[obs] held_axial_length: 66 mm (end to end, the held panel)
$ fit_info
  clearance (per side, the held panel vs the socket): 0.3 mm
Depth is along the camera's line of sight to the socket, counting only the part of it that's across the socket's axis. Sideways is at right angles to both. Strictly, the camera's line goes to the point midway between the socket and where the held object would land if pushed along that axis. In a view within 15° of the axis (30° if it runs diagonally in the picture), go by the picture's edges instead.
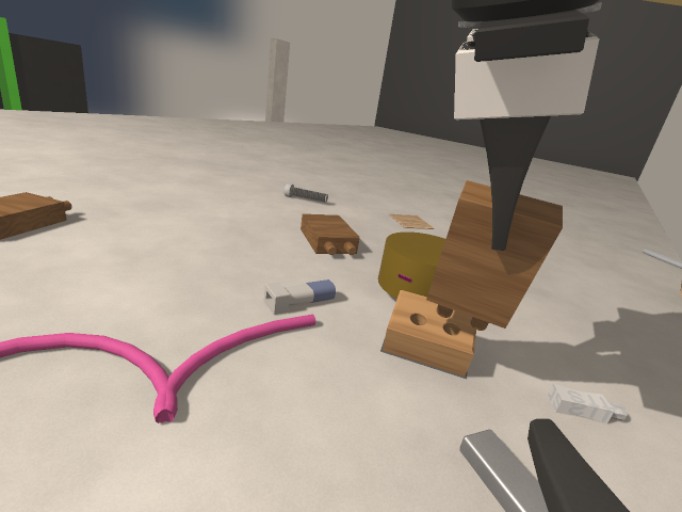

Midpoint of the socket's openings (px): (435, 323)
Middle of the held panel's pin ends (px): (460, 318)
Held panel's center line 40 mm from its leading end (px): (488, 255)
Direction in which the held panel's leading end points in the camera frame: [-0.07, 0.75, 0.65]
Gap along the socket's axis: 8.1 mm
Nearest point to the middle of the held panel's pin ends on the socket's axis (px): (438, 312)
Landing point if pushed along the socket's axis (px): (456, 330)
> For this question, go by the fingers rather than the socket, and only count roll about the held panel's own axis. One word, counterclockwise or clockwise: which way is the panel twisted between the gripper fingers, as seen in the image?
clockwise
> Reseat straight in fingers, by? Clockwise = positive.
-4°
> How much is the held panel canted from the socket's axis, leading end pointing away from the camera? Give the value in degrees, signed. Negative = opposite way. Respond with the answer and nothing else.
+2
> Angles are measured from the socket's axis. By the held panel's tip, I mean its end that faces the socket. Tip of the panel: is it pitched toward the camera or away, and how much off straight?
Away, 2°
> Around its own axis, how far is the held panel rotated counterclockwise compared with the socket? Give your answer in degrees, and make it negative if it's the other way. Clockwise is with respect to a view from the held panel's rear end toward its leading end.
-4
